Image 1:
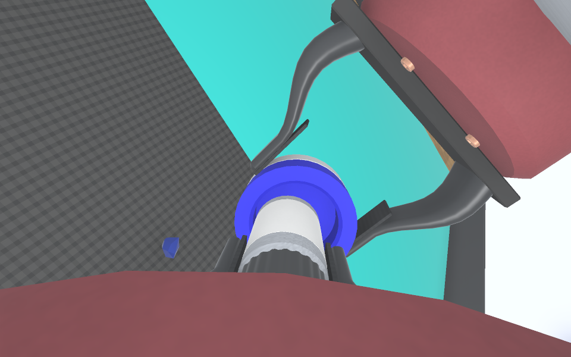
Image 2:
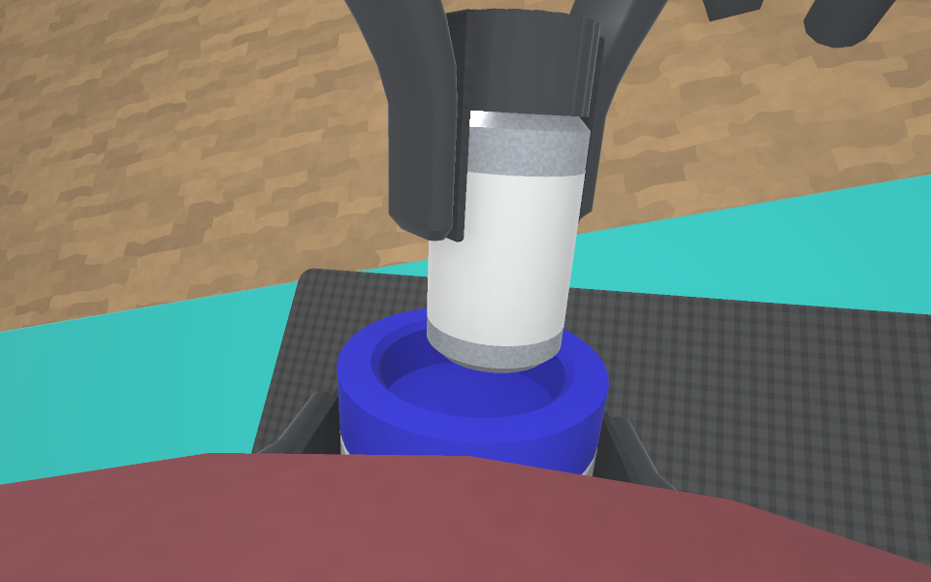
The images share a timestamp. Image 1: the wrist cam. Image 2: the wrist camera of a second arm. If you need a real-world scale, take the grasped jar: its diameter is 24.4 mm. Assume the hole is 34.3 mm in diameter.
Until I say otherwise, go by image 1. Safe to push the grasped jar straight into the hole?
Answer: Yes. It's lined up and straight, so slide it straight in.
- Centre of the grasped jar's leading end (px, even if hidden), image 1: [287, 223]
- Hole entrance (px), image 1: [295, 225]
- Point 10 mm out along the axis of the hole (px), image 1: [295, 237]
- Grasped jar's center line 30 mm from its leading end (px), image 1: [283, 267]
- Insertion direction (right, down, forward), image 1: [0.04, -0.27, 0.96]
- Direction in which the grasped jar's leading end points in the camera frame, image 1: [0.04, -0.27, 0.96]
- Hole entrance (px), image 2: [473, 357]
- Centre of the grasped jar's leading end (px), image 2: [492, 344]
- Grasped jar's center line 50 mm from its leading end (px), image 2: [517, 39]
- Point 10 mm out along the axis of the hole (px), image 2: [476, 307]
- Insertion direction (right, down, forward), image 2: [-0.05, 0.93, 0.36]
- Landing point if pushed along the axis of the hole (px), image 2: [491, 356]
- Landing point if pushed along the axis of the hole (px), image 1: [287, 221]
